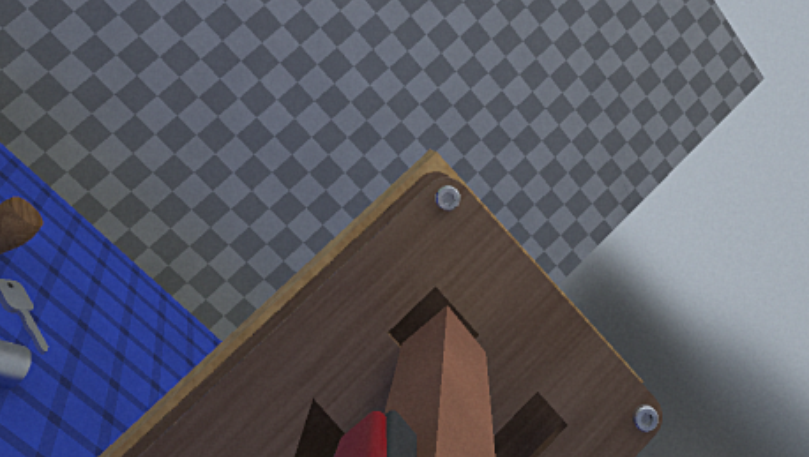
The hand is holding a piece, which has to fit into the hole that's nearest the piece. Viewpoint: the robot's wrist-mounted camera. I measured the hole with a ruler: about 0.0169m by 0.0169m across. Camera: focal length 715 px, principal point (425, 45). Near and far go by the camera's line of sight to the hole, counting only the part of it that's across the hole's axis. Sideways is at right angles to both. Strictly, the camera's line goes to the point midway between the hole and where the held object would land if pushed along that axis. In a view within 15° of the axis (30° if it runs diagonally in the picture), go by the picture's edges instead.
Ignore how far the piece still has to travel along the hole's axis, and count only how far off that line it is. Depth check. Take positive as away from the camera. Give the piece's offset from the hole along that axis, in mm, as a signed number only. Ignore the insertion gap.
+2.4

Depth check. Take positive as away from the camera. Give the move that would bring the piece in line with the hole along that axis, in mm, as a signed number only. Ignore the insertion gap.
-2.4

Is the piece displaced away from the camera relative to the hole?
Yes

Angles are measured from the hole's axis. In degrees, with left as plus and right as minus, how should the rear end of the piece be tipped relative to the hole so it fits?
-9.0°

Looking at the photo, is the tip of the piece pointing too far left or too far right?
It's pointing too far right.

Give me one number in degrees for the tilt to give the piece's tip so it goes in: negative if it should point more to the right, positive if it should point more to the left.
+9.0°

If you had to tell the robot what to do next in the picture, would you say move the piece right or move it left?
I'd say move it left.
